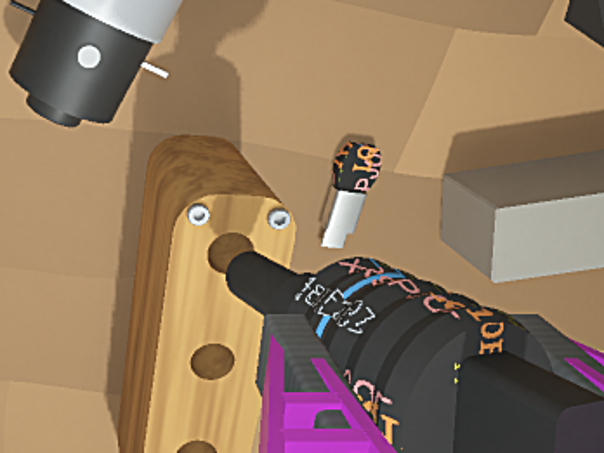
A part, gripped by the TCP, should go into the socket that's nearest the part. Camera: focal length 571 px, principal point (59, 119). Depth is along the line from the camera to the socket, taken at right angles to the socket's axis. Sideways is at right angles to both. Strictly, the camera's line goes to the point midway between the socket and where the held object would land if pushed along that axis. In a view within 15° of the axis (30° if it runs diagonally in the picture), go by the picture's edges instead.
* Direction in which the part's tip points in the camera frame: [-0.25, -0.09, 0.96]
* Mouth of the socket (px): (230, 253)
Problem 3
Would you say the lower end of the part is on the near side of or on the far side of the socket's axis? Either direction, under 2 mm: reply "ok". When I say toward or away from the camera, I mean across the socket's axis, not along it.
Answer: ok
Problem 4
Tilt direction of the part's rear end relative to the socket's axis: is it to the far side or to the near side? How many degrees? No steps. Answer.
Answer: Near side, 3 degrees
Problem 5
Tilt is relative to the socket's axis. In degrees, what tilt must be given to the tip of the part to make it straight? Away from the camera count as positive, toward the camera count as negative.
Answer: -3°
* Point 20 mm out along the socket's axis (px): (256, 300)
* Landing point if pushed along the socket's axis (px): (232, 248)
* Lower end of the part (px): (246, 274)
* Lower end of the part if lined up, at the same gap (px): (244, 279)
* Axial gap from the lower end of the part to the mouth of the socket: 11.7 mm
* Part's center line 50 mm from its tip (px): (432, 387)
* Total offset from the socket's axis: 1.6 mm
